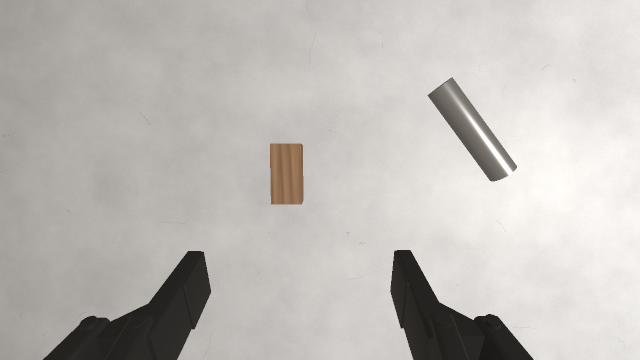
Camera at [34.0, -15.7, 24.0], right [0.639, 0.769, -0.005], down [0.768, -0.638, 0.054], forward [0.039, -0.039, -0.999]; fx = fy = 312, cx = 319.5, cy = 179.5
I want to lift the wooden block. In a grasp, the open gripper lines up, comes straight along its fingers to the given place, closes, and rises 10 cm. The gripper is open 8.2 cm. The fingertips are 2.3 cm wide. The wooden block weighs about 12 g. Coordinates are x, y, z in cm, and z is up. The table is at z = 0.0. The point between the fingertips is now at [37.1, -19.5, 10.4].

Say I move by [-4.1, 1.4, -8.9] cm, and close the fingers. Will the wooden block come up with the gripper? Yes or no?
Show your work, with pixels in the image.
Open fingertips: [230, 174] and [343, 174]
Their height above the table: 1.5 cm
Way in: clear.
The fingers overlap it by 1.2 cm from their tips.
Width at the pads: 2.1 cm
Once gripped, the pads press on it head-on.
Weight: about 12 g
Center of mass: [287, 173]
The pads can hold that.
Answer: Yes
